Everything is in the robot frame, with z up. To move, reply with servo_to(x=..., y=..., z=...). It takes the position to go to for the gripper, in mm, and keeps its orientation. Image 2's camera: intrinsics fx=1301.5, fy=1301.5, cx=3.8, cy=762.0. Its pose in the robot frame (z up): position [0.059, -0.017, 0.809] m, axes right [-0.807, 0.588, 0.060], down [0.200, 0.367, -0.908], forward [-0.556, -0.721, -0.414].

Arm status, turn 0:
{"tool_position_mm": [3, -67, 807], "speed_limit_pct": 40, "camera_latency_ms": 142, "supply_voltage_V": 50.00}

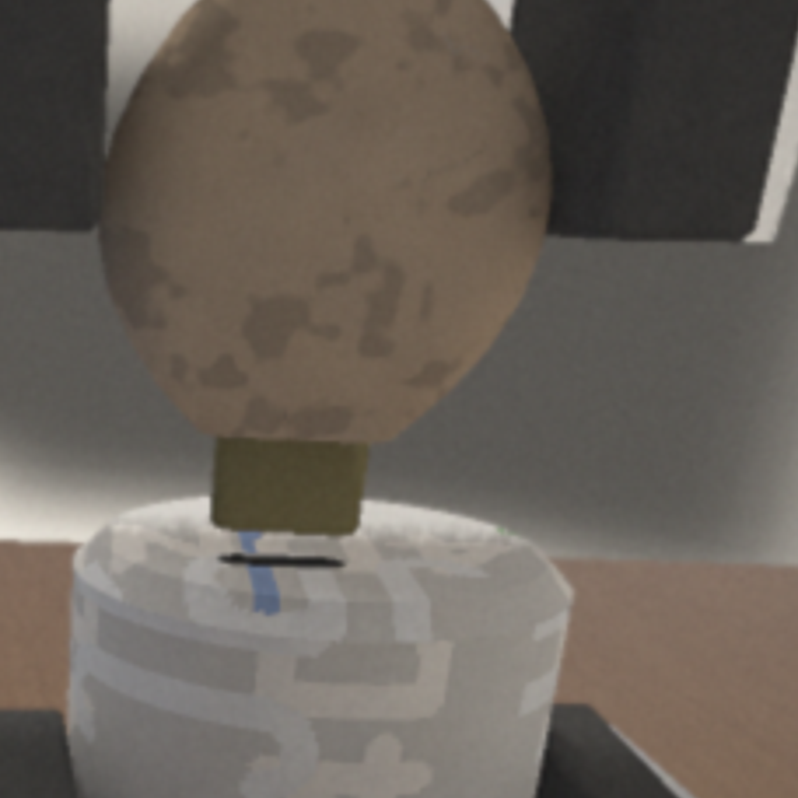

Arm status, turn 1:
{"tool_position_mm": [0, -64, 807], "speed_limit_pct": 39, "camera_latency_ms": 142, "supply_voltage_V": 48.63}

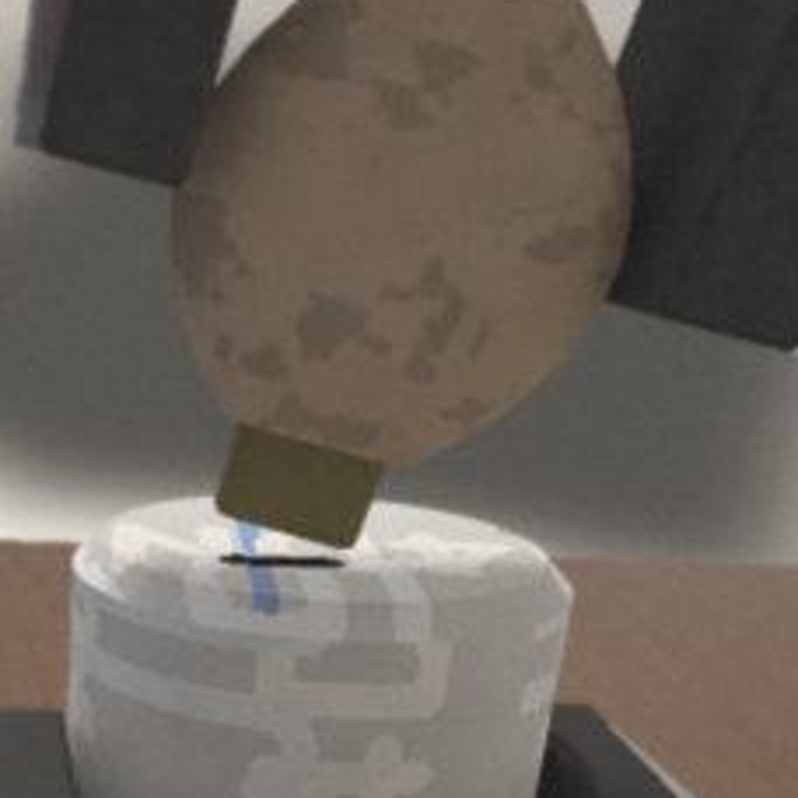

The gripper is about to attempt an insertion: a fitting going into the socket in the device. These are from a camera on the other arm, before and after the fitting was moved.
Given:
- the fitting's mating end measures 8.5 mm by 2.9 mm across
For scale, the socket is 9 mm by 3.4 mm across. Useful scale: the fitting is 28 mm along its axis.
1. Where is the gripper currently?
[0, -64, 807]
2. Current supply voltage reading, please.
48.63 V
